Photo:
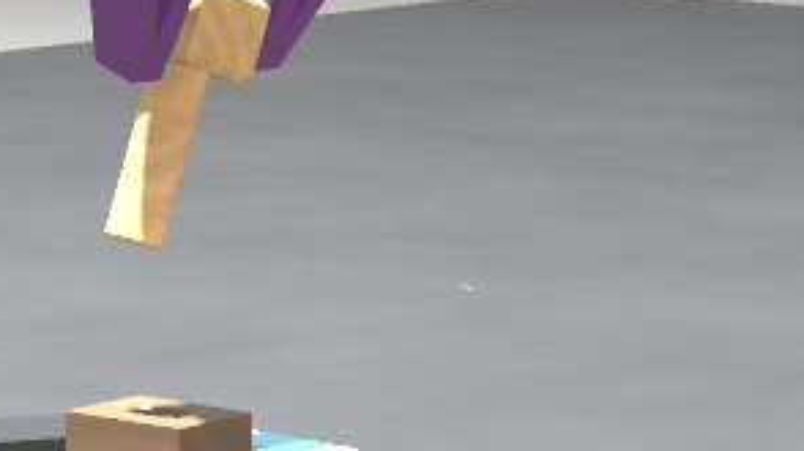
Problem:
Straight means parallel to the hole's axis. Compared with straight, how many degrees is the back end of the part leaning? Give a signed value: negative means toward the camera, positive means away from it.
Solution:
+11°
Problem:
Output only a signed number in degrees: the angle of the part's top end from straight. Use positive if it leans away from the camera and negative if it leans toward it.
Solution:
11
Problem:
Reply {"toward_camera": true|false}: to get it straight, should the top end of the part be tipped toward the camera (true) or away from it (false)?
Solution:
{"toward_camera": true}
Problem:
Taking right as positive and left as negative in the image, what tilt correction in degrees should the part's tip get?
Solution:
15°
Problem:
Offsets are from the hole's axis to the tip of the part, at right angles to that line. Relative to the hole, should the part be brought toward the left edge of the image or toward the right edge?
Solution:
It should be brought toward the right edge.
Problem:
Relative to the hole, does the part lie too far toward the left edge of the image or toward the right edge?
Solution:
It lies too far toward the left edge.
